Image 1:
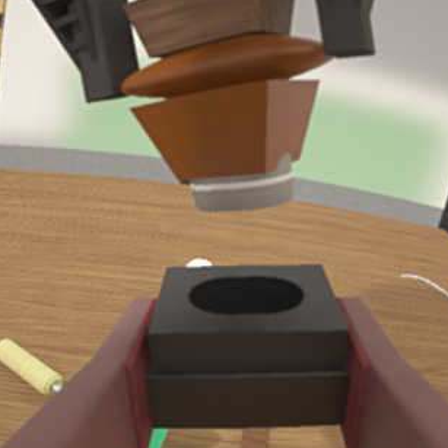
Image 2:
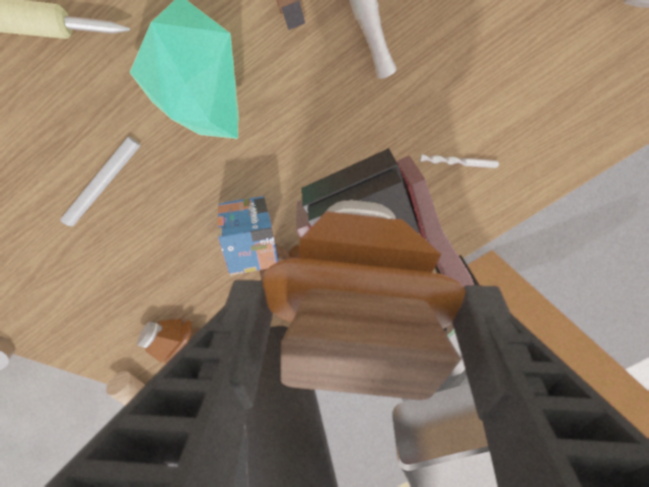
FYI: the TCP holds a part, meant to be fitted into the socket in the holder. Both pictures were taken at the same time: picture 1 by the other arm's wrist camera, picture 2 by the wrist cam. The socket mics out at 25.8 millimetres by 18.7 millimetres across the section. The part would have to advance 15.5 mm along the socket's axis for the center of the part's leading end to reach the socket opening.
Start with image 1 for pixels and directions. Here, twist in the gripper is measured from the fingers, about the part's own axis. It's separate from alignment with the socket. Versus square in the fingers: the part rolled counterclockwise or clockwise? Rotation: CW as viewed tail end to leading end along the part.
clockwise

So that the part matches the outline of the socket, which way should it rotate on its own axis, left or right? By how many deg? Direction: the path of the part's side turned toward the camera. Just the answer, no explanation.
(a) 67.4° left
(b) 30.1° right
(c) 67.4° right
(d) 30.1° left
b

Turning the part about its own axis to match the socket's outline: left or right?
right

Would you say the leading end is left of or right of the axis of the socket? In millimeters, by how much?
left, 0.2 mm

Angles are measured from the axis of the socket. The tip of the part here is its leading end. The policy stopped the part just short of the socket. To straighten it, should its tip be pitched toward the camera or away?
Its tip should be pitched away from the camera.

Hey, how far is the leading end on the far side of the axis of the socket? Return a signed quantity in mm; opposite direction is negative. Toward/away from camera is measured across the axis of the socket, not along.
18.8

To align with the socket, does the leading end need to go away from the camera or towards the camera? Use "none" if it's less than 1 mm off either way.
towards
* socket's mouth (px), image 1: (246, 293)
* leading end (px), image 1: (245, 202)
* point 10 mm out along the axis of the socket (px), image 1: (246, 251)
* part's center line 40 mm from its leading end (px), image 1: (218, 39)
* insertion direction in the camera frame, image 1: [0.02, 0.86, 0.50]
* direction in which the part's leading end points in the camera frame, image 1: [0.16, 0.89, 0.43]
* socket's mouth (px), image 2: (367, 229)
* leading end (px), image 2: (359, 222)
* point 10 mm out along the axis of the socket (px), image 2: (372, 246)
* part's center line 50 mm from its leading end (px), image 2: (363, 359)
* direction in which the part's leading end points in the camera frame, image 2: [0.06, -0.67, 0.74]
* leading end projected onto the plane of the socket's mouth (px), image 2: (351, 196)
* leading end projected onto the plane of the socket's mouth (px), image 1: (245, 260)

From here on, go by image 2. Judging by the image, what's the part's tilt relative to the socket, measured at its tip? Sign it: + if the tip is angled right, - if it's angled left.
8.5°

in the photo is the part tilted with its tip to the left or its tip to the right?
right
